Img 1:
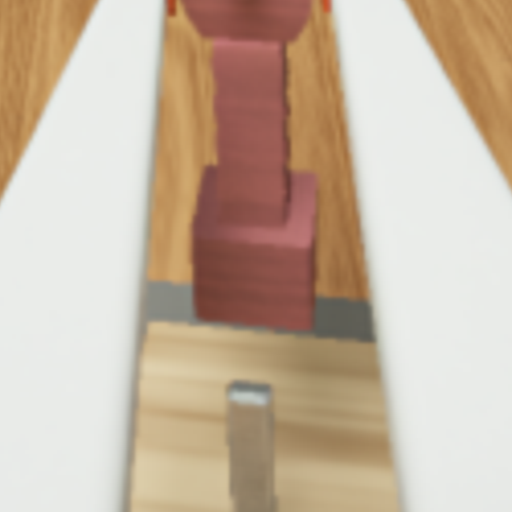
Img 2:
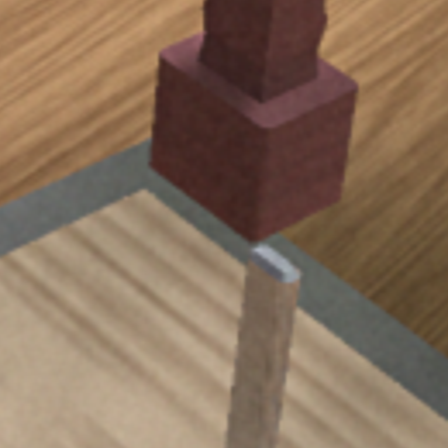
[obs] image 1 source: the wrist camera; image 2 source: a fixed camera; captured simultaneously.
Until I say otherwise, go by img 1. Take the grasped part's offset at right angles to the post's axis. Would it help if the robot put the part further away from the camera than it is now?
No

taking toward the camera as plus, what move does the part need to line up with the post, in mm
+4.9 mm
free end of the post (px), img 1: (249, 387)
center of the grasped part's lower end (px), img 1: (257, 286)
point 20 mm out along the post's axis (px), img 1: (245, 265)
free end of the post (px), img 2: (275, 258)
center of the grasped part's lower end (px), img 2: (244, 183)
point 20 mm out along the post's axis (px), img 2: (296, 96)
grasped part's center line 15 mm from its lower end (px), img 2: (259, 55)
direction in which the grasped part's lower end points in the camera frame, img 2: [-0.05, 0.83, 0.56]
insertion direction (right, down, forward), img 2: [-0.05, 0.83, 0.56]
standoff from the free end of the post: 11.3 mm
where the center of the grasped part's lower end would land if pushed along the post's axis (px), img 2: (233, 273)
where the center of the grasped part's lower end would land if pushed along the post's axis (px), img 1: (259, 353)

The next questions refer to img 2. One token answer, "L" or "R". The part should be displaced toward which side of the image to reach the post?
R

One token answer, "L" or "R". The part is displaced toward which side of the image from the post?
L
